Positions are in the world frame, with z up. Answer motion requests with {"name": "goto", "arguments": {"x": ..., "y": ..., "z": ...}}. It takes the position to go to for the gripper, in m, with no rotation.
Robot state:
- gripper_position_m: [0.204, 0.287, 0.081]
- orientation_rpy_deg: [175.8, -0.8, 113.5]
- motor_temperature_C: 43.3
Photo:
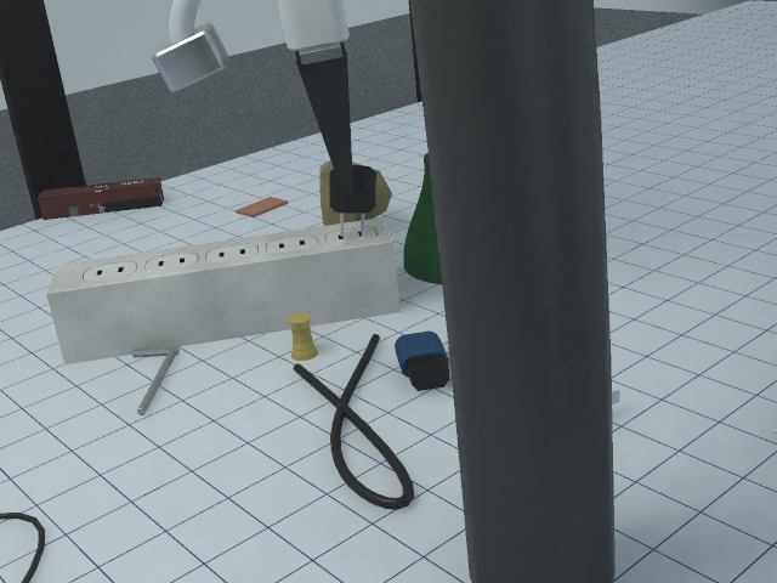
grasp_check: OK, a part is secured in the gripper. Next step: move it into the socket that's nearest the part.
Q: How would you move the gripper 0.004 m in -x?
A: {"name": "goto", "arguments": {"x": 0.200, "y": 0.287, "z": 0.081}}
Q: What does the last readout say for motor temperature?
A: 43.3 C
